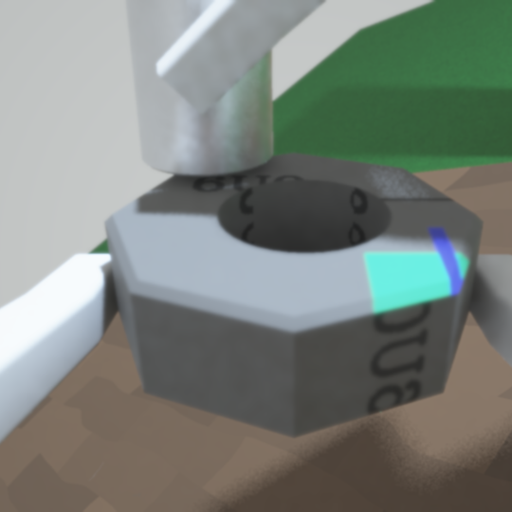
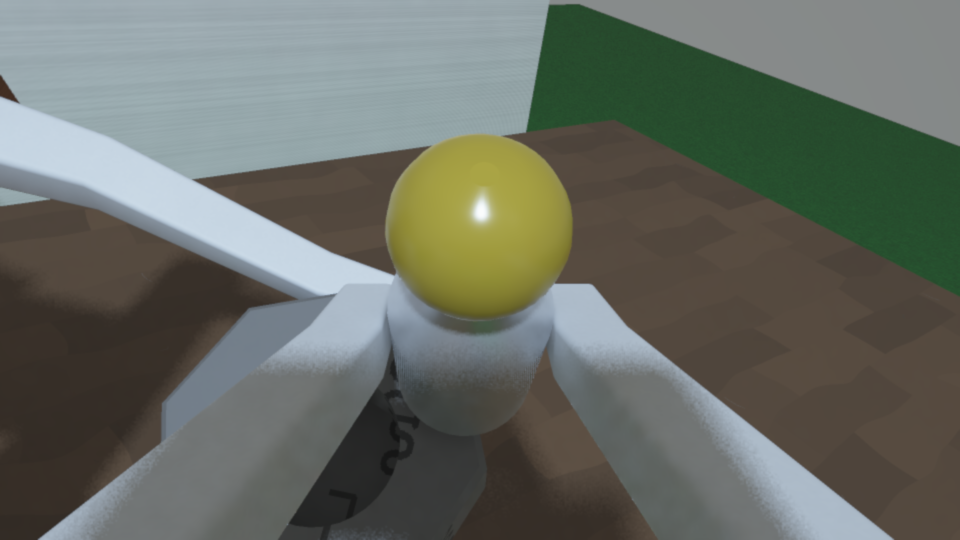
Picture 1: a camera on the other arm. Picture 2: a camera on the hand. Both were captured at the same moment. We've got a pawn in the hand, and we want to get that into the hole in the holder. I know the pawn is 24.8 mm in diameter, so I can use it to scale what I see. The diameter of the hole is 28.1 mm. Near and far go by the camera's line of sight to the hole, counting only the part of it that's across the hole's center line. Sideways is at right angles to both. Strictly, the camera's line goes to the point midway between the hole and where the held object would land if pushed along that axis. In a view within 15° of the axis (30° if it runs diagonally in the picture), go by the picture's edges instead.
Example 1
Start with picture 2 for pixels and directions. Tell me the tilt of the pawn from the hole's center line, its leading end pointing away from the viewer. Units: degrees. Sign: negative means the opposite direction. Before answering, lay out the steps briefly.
If it were straight, the pawn would be seen about 20° from end-on
It's seen about 19° from end-on
Its rear end leans 20 - 19 = 1° toward the viewer, so its leading end points away from the viewer
Answer: +1

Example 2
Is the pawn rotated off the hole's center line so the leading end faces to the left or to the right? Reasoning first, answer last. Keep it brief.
Leading end at (464, 370)
50 mm back along its center line: (478, 233)
If it were straight, that would be at (462, 229)
The difference has a component of 13.4 px to the right
At about 8.11 px/mm, that's 13.4 / 8.11 = 1.7 mm
Its rear end leans asin(1.7 / 50) = 2° that way, so its leading end points to the left
Answer: left

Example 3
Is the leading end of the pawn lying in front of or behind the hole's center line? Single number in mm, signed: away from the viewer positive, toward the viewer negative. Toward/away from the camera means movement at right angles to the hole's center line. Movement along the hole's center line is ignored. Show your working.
Picture 2: leading end at (464, 370), hole at (321, 444)
Picture 1: leading end at (208, 155), hole at (304, 212)
Let g be the gap along the axis, d the offset away from picture 2's camera, and s the offset to the right in picture 2
s ≈ 28.5 mm
In picture 2 it looks -6.0 mm out along the axis: 0.31 g + 0.89 d - 0.34 s = -6.0
In picture 1 it looks 10.7 mm out along the axis: 0.91 g - 0.23 d + 0.35 s = 10.7
Solving: g = 1.7 mm, d = 3.6 mm
Answer: +3.6
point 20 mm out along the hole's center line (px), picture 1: (305, 88)
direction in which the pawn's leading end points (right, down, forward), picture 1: [0.00, 0.90, 0.44]
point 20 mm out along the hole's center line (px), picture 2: (296, 411)
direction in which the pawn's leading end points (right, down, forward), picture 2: [-0.05, 0.46, 0.89]
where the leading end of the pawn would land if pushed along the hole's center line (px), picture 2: (464, 373)
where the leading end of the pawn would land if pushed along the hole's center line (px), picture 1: (208, 163)
